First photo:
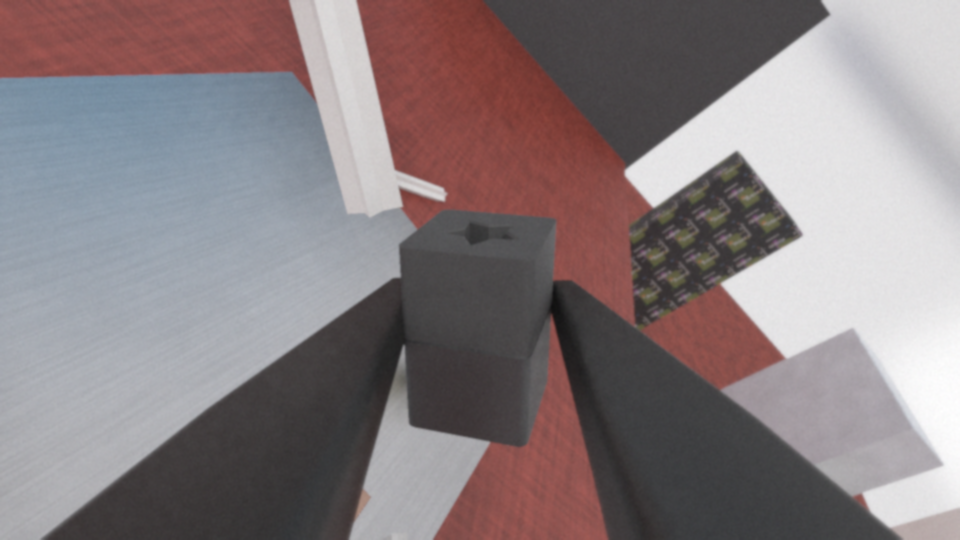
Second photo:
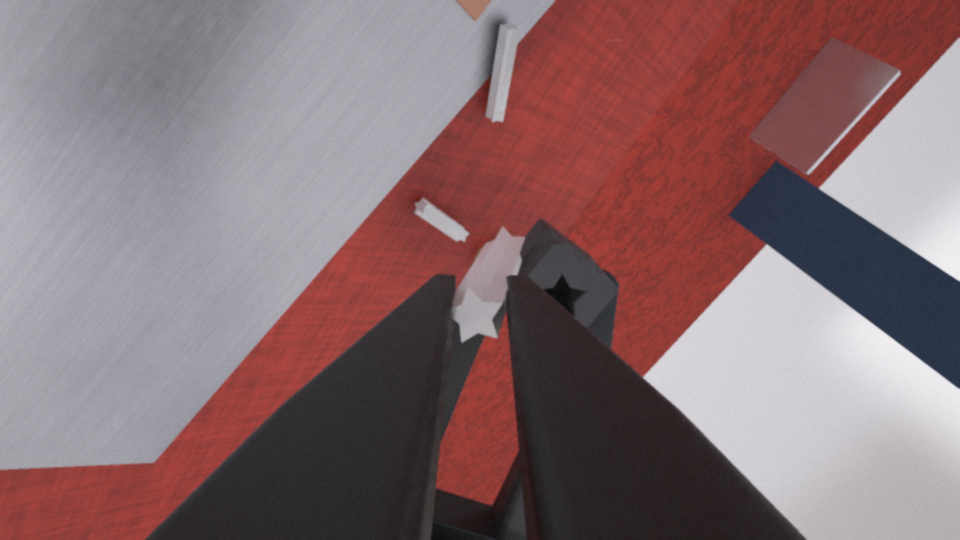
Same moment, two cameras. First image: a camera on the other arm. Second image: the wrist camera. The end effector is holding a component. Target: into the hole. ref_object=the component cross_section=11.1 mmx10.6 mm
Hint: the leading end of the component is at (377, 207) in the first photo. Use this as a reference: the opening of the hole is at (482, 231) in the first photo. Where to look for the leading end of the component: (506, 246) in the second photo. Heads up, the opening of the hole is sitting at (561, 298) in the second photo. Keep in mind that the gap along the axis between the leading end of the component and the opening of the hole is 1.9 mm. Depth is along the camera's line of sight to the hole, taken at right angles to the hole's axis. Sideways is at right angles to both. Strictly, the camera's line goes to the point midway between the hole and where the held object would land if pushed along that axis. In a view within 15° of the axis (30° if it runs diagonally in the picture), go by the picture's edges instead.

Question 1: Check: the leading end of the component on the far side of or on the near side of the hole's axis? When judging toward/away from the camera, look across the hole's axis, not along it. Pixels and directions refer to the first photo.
Far side

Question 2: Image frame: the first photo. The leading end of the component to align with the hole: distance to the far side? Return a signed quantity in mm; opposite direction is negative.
-11.2

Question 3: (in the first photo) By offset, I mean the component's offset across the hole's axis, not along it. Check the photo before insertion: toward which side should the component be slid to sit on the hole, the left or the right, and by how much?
The right, 19.8 mm

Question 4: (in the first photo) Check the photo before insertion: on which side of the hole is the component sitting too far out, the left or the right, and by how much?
The left, 19.8 mm

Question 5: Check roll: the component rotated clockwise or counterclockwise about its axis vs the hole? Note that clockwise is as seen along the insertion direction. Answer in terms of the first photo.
Counterclockwise

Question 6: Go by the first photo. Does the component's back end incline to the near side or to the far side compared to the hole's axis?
Near side
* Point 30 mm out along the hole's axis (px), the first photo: (483, 55)
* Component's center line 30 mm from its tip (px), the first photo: (337, 45)
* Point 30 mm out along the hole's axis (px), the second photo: (581, 339)
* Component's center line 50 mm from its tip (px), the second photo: (479, 306)
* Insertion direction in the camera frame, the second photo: [-0.02, -0.28, 0.96]
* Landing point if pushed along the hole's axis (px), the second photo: (506, 244)
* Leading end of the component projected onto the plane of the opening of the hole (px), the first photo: (377, 216)
